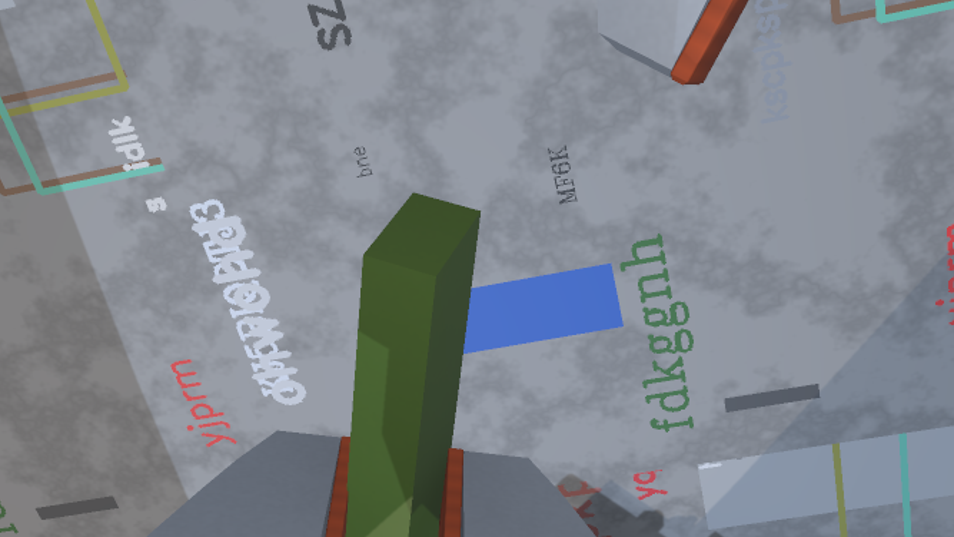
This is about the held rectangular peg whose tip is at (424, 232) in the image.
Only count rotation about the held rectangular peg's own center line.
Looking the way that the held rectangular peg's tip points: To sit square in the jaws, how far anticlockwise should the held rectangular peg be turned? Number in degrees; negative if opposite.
-18
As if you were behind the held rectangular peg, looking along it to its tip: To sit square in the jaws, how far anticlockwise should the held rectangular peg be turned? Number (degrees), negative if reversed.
-18
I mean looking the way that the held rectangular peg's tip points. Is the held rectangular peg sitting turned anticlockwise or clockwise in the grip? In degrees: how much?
Anticlockwise, 18°
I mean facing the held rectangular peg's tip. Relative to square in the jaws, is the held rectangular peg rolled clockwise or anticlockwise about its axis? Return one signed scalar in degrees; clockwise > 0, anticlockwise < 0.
18
